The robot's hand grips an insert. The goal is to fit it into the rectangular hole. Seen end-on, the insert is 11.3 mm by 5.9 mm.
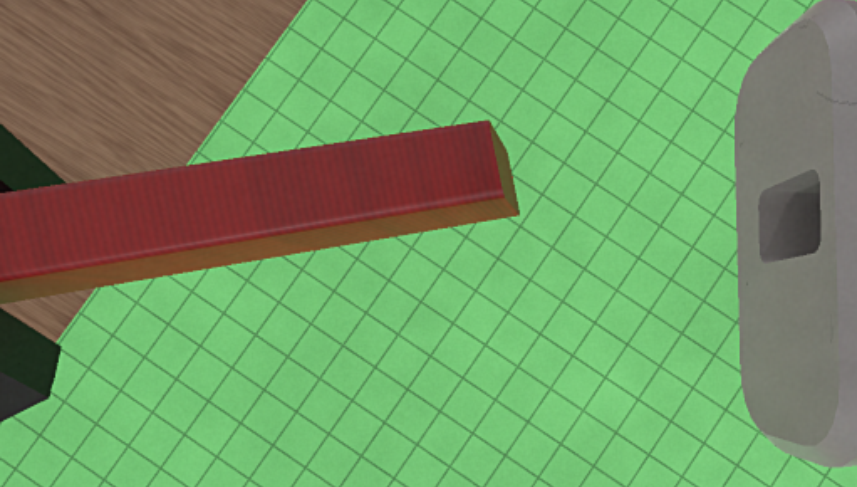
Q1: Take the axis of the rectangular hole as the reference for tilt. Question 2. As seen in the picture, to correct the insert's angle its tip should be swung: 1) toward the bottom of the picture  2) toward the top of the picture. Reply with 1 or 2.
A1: 1
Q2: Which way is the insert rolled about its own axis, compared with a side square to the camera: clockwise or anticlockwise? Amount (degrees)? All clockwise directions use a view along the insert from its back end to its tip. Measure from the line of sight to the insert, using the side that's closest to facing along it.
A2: anticlockwise, 12°
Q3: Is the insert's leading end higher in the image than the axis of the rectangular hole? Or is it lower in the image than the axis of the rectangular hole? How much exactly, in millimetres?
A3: higher, 3.1 mm
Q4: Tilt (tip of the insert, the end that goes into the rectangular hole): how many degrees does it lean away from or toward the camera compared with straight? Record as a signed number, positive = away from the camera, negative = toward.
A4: -10°
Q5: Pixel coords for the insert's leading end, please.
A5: (505, 171)
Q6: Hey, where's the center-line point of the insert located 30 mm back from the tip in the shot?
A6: (106, 236)
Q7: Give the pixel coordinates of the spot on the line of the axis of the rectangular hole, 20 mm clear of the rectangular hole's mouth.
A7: (578, 212)
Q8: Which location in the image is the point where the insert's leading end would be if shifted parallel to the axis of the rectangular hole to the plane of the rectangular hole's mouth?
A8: (790, 186)
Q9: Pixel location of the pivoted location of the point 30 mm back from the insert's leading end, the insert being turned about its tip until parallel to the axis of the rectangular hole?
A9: (43, 148)
